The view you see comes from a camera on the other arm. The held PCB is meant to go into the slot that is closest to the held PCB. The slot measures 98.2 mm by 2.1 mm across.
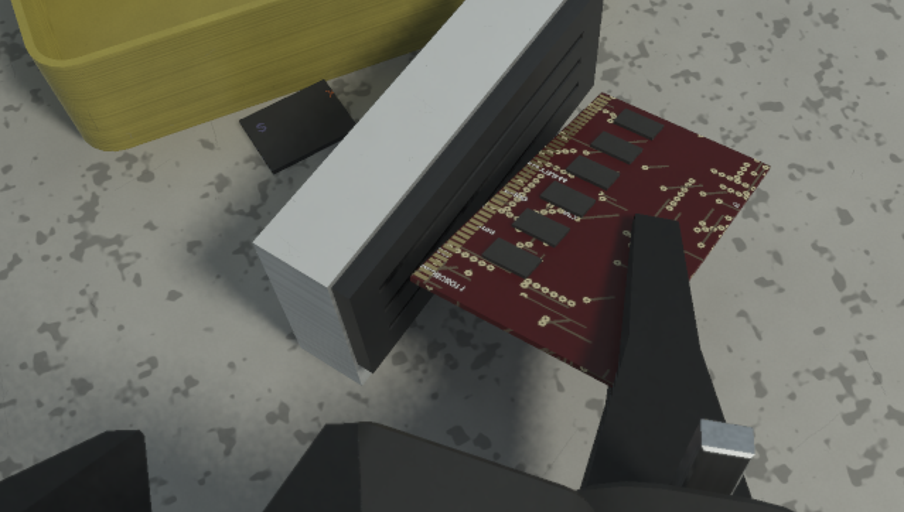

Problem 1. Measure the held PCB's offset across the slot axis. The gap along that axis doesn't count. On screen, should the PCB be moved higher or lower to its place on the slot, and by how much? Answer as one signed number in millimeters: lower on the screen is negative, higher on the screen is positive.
+1 mm

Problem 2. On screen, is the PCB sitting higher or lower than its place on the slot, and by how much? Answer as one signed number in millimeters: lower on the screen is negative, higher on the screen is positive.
-1 mm

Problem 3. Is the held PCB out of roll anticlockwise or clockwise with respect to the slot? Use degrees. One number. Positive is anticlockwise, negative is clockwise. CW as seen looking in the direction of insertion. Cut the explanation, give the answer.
-18

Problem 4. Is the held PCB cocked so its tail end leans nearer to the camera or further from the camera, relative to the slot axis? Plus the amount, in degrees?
nearer, 3 deg

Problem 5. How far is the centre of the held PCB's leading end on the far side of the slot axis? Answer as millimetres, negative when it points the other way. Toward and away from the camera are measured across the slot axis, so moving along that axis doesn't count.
-1

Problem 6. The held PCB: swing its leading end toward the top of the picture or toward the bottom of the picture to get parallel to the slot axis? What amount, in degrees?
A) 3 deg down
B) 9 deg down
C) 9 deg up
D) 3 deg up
D

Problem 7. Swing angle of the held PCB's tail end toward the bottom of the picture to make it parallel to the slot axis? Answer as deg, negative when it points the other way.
3
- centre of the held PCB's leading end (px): [516, 175]
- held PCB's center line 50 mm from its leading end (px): [683, 255]
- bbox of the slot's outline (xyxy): [384, 37, 578, 285]
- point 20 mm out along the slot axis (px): [551, 188]
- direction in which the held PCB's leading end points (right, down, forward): [-0.85, -0.44, 0.28]
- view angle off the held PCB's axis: 70 deg
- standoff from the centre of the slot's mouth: 10 mm
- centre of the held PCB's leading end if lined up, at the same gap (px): [519, 170]
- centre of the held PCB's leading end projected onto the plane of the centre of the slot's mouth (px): [485, 158]
